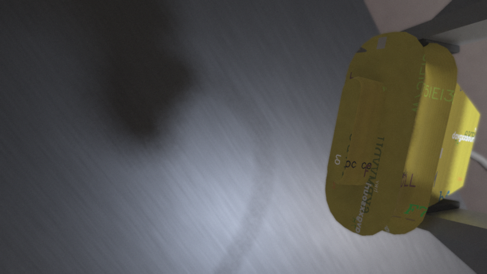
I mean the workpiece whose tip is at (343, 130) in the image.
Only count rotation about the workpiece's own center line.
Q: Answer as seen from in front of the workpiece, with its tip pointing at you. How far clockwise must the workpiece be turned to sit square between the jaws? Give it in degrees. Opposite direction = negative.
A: -9
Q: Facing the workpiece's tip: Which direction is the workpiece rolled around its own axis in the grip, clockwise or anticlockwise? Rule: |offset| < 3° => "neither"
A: clockwise
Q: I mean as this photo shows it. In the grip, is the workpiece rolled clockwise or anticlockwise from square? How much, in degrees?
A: 9° clockwise
